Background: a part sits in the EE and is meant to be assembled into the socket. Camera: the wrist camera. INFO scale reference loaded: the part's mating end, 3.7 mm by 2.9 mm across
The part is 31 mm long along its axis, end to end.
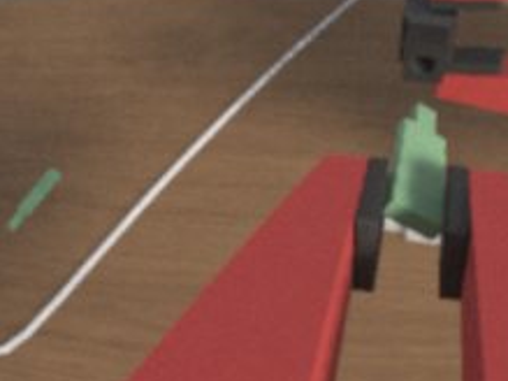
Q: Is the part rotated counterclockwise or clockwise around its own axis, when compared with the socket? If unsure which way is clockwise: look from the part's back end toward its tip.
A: Clockwise
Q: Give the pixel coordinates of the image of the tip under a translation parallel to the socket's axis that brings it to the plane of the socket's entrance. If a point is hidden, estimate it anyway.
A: x=428, y=71
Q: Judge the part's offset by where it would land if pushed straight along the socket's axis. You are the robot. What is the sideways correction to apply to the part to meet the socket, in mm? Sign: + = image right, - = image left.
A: -1.0 mm
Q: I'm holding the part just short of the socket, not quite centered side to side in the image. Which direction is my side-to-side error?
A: Rightward.
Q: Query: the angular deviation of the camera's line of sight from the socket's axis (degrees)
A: 25°
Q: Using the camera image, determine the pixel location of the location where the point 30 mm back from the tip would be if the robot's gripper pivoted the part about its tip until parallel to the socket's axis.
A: x=409, y=243
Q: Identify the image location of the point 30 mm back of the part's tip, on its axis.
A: x=413, y=217
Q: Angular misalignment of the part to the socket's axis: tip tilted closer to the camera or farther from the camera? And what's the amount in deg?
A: Farther, 7°
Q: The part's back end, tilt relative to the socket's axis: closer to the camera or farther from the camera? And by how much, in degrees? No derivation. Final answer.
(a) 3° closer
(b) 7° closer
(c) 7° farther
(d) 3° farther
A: b
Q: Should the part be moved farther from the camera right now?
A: No
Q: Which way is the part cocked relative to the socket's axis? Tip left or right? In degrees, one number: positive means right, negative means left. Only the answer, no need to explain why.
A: 0
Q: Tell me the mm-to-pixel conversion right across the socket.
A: 5.7
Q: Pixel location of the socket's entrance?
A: x=424, y=63
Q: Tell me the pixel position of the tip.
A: x=423, y=112
